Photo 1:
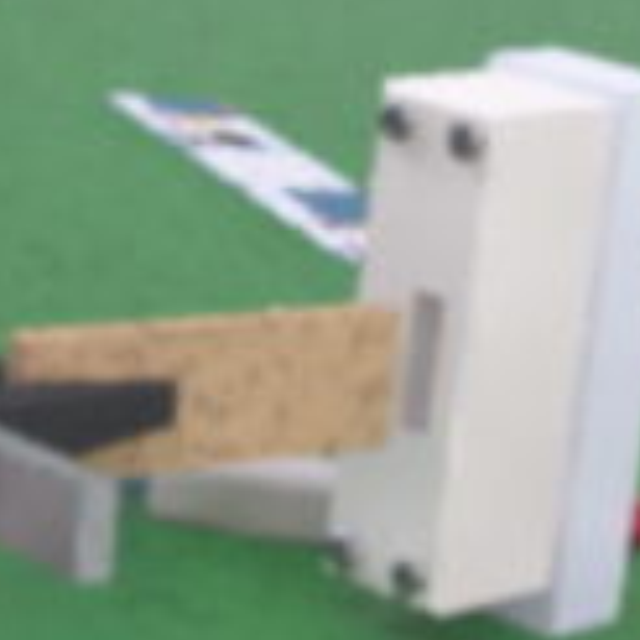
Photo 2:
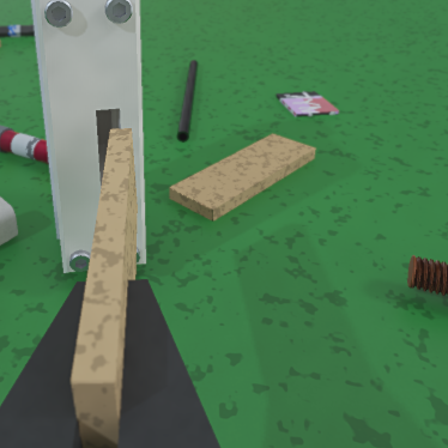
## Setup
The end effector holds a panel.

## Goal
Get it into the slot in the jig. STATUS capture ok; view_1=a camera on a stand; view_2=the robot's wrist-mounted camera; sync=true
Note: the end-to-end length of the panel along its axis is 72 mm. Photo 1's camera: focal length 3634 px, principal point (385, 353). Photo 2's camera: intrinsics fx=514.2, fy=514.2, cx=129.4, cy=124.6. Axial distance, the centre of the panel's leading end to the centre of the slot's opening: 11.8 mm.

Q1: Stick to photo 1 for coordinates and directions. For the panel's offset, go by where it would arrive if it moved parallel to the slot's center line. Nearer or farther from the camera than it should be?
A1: nearer
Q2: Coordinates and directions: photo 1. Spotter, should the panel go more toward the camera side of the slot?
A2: No
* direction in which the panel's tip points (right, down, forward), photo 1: [0.77, -0.07, 0.64]
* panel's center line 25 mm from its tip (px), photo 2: (119, 226)
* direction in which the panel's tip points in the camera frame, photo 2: [0.03, -0.41, 0.91]
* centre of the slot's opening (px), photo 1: (421, 363)
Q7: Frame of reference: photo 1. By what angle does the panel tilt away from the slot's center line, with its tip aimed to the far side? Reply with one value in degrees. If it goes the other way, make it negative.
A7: -9
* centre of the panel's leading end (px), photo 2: (124, 168)
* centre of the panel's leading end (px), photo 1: (385, 374)
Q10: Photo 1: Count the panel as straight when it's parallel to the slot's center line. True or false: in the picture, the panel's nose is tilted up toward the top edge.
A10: False
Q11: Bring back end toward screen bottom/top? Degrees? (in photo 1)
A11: Toward screen bottom, 3°
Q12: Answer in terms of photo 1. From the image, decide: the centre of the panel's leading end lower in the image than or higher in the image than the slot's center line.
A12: lower
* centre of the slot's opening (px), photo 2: (110, 149)
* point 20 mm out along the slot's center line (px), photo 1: (340, 377)
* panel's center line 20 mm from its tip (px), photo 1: (288, 384)
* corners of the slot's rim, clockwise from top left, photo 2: (95, 110), (120, 108), (123, 186), (100, 188)
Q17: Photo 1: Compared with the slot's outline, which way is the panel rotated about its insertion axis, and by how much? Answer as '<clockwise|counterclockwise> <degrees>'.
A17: counterclockwise 2
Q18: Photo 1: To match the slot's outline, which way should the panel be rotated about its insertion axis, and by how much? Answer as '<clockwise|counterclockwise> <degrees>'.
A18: clockwise 2
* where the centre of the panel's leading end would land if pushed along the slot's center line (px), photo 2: (119, 148)
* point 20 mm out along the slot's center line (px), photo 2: (118, 186)
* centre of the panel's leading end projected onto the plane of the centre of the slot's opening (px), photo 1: (432, 366)
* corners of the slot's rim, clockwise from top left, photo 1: (415, 288), (445, 297), (426, 438), (397, 427)
